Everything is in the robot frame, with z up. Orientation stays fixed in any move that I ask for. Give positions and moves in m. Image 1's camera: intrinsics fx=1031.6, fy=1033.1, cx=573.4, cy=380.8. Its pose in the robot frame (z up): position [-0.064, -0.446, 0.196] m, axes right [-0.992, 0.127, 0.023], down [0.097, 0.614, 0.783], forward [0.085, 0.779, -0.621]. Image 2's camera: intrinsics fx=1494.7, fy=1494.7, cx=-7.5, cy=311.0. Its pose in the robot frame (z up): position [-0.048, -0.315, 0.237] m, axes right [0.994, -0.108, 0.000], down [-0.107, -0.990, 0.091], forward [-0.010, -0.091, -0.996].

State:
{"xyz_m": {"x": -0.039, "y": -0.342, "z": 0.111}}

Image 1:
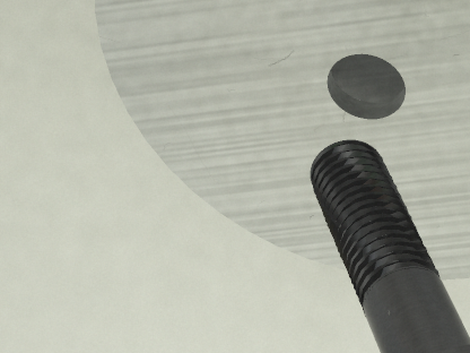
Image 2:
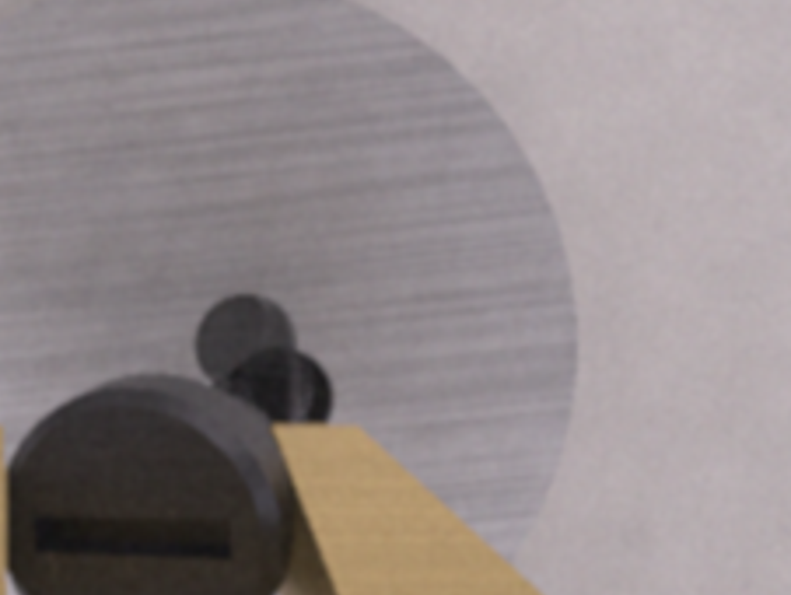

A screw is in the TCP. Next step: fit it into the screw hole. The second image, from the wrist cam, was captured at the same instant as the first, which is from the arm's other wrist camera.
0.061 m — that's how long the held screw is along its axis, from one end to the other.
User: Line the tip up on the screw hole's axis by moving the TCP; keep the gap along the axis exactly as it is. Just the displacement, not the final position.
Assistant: {"x": 0.000, "y": 0.003, "z": 0.000}
